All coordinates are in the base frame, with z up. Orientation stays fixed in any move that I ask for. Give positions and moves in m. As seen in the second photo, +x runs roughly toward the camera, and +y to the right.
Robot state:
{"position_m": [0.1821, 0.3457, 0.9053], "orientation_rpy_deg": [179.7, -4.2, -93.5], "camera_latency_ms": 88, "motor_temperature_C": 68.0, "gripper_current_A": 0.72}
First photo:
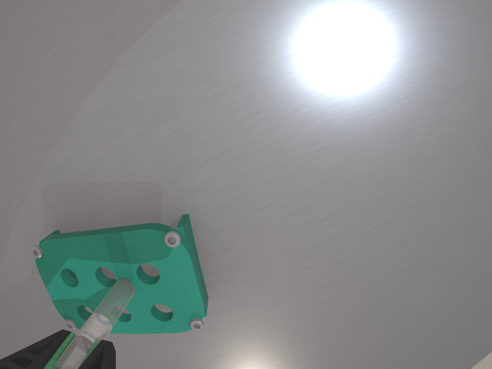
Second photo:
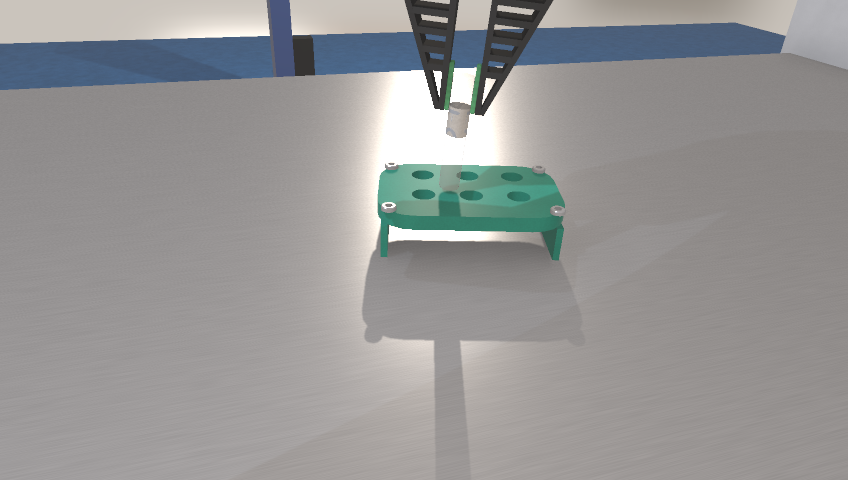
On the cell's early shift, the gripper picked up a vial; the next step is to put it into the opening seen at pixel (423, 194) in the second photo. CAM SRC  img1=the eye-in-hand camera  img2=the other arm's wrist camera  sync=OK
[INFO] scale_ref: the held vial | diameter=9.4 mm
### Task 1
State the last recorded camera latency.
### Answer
88 ms
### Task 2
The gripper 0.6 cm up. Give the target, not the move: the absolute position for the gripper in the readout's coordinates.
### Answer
[0.1821, 0.3457, 0.9113]
